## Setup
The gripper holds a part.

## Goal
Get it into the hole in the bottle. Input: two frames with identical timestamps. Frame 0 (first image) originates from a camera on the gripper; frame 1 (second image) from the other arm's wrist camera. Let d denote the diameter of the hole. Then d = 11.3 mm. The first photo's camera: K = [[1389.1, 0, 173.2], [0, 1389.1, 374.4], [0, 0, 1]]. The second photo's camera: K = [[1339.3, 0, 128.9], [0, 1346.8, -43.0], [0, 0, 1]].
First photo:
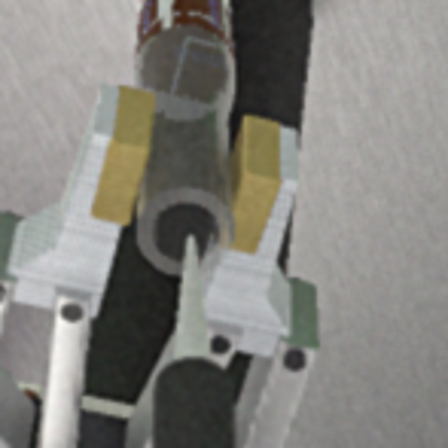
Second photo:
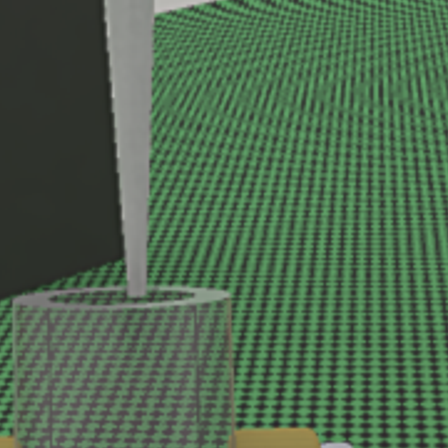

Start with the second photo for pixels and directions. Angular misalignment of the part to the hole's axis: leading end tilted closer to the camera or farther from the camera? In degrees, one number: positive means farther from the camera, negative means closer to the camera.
0.0

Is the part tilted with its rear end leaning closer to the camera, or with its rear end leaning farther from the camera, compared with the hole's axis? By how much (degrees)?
0.0°

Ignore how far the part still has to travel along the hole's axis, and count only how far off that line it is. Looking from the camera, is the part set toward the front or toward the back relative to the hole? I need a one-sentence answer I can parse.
It is set toward the front.

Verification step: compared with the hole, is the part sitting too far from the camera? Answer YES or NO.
NO
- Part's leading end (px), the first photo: (191, 239)
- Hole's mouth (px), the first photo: (185, 232)
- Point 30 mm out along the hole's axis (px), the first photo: (186, 325)
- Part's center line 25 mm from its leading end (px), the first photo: (192, 315)
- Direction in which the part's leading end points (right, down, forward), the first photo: [0.00, -0.55, 0.84]
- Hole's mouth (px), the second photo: (121, 296)
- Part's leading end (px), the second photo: (137, 295)
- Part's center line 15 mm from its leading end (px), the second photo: (132, 94)
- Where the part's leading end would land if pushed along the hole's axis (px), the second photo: (137, 297)
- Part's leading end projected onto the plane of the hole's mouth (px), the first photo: (191, 239)
